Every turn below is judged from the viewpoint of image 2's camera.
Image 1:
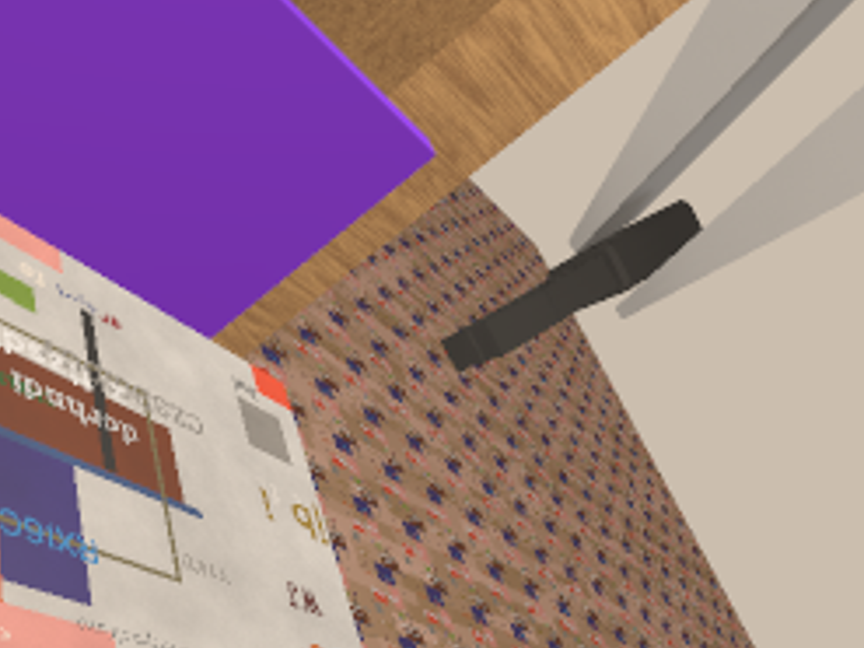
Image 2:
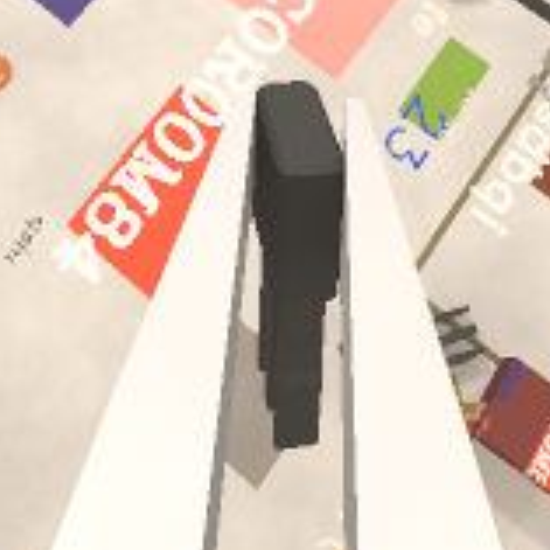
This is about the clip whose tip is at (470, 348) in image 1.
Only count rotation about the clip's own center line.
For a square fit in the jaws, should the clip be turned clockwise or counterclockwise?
clockwise
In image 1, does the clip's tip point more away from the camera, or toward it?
toward
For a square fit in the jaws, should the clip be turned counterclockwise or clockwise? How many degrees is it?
clockwise, 13°
